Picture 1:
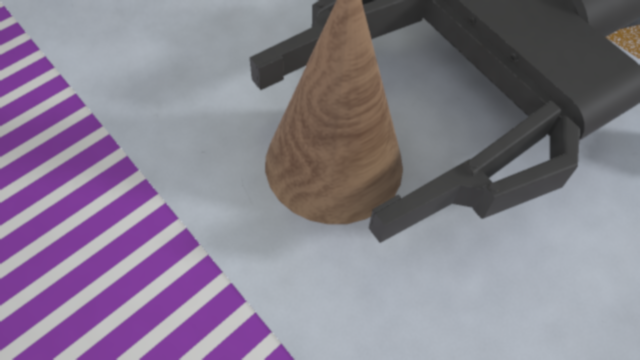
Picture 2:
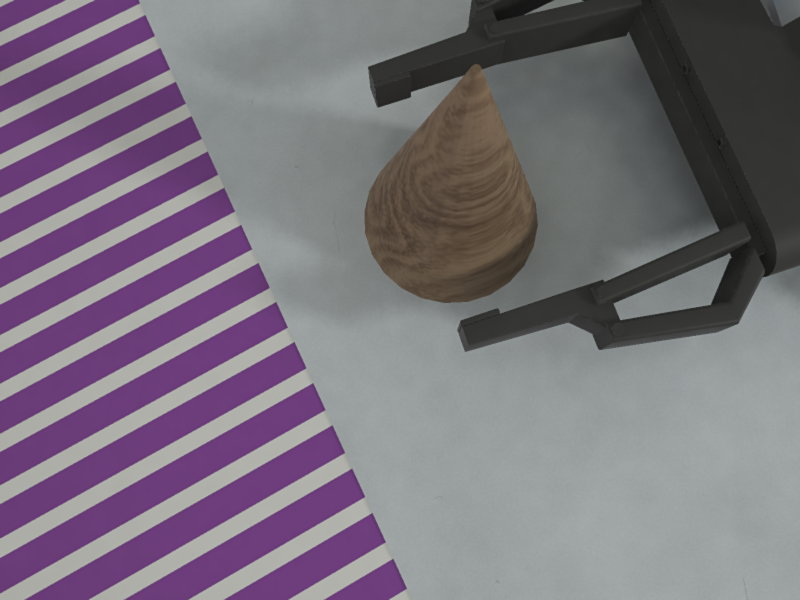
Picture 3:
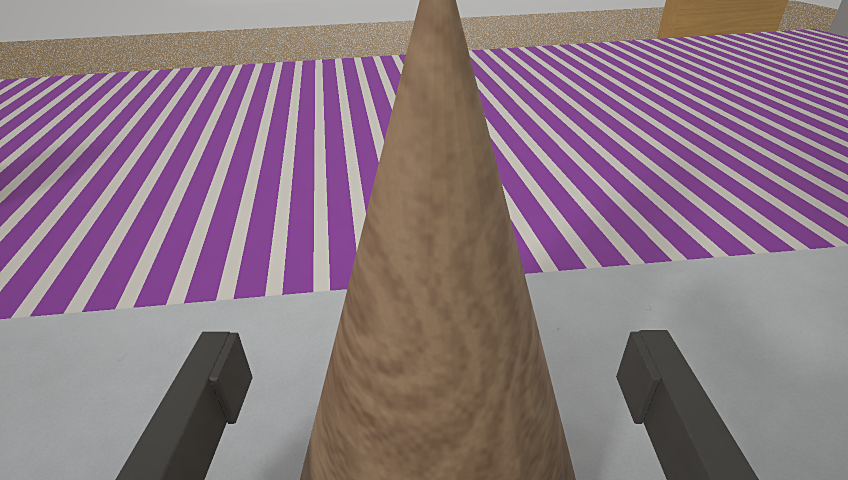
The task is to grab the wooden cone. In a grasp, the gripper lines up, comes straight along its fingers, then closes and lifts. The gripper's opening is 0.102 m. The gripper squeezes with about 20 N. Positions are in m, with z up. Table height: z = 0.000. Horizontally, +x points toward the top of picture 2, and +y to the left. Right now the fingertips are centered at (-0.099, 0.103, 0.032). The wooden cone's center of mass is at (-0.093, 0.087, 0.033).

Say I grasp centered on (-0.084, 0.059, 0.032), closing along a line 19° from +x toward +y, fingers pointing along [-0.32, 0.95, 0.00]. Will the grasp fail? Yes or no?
Yes
